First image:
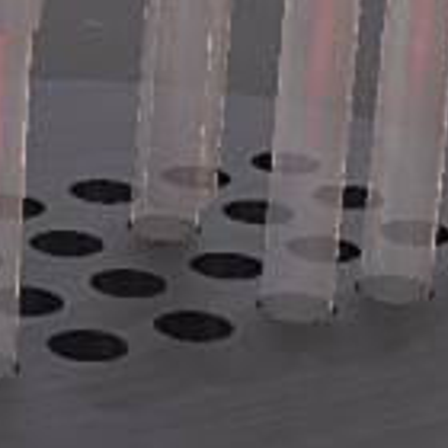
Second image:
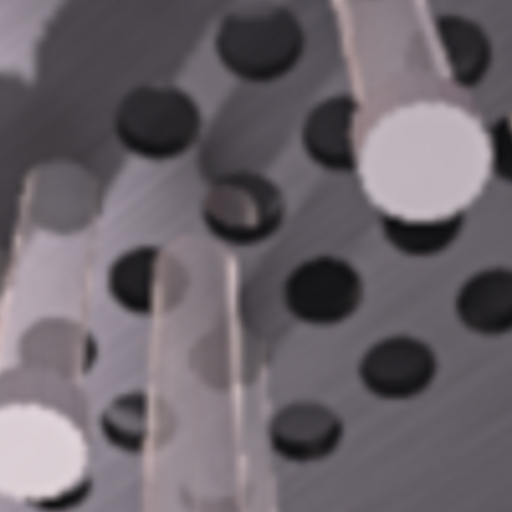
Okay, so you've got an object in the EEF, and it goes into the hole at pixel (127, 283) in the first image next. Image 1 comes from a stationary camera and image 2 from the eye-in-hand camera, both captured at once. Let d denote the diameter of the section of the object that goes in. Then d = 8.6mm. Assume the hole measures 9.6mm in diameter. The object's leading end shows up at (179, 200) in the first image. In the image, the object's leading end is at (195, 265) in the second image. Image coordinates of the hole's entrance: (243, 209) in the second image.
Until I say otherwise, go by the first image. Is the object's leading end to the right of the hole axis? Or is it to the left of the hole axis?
Right
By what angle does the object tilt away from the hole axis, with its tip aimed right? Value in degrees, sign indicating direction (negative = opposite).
0
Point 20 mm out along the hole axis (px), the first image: (137, 129)
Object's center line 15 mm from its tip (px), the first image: (188, 84)
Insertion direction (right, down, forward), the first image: [-0.03, 0.93, 0.35]
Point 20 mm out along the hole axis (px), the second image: (249, 303)
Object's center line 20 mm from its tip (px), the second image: (194, 367)
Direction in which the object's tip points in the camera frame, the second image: [0.00, -0.52, 0.85]
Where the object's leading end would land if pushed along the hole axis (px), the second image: (194, 215)
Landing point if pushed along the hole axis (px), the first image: (173, 286)
